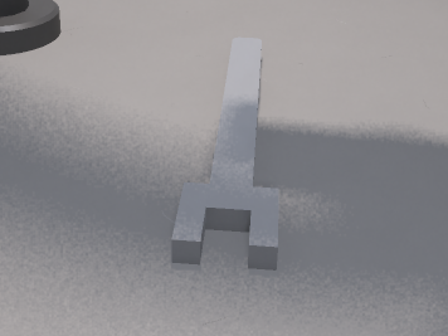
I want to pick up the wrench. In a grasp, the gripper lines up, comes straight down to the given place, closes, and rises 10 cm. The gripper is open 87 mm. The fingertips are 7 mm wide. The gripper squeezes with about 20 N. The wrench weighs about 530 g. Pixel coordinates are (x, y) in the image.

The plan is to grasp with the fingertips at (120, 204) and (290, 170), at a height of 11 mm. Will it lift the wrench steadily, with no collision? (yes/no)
no
